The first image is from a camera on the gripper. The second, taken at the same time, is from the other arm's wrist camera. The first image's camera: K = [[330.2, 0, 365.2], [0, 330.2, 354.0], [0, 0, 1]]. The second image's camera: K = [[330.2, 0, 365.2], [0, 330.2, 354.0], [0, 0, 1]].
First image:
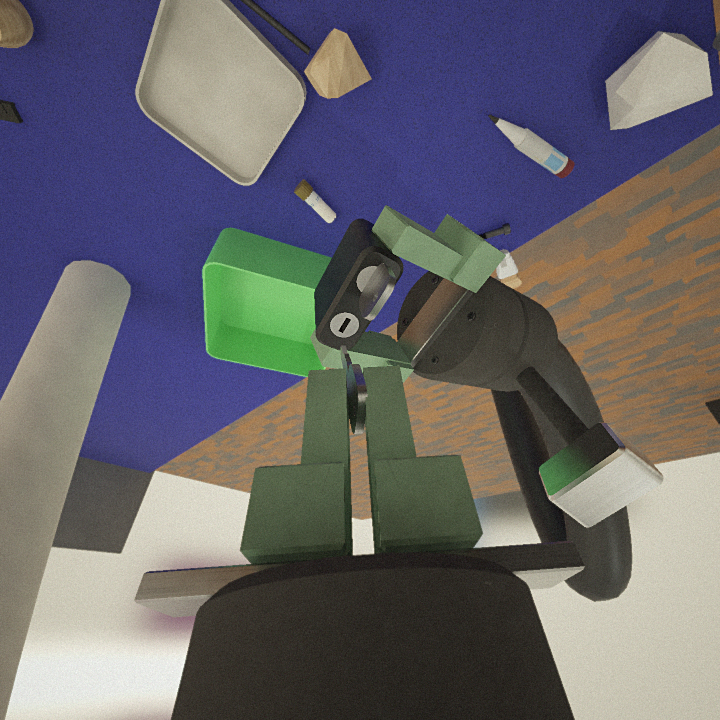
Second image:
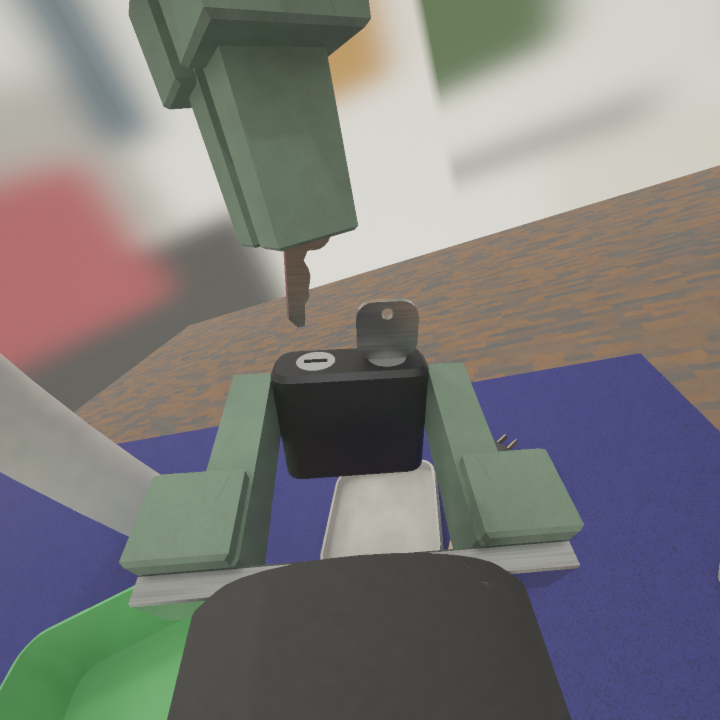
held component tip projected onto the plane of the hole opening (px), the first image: [340, 331]
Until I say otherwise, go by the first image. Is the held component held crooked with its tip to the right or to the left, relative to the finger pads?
left
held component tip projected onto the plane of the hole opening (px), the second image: [304, 361]
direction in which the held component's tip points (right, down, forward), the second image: [-0.06, 0.88, 0.47]
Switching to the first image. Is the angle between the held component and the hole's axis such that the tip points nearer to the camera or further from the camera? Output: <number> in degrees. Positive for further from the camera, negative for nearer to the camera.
+3
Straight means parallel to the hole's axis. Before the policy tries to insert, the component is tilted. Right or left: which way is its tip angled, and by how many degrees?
Left, 3 degrees
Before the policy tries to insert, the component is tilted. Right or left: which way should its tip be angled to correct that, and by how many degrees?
Right, 3 degrees
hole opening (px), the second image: [315, 360]
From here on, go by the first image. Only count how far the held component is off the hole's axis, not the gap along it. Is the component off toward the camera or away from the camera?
away from the camera
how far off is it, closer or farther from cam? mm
farther, 3.2 mm
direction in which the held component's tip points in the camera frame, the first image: [-0.19, -0.53, 0.82]
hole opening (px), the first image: [344, 325]
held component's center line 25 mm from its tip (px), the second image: [297, 250]
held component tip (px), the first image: [342, 347]
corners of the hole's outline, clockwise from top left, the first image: [346, 317], [351, 319], [342, 333], [338, 331]
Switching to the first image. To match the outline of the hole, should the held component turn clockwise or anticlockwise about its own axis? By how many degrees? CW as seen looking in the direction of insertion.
clockwise, 24 degrees
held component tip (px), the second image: [300, 325]
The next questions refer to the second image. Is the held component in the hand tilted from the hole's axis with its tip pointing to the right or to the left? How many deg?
left, 4 degrees
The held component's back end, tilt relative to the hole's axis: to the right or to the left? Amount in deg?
right, 4 degrees
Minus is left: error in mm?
-4.0 mm
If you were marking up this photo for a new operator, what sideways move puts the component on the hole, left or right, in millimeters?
Right, 4.0 mm
